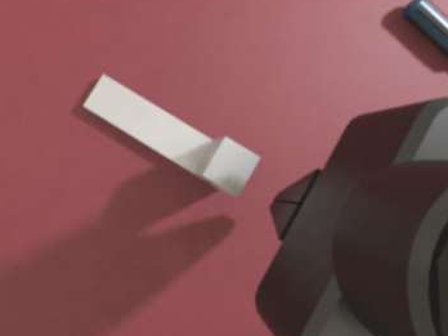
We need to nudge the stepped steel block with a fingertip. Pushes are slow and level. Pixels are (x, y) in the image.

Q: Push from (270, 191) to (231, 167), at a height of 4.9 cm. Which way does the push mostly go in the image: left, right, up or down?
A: left

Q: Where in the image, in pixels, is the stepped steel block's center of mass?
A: (191, 148)

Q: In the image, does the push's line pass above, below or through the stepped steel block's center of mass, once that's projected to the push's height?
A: Through it

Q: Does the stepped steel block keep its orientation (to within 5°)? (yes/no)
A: yes
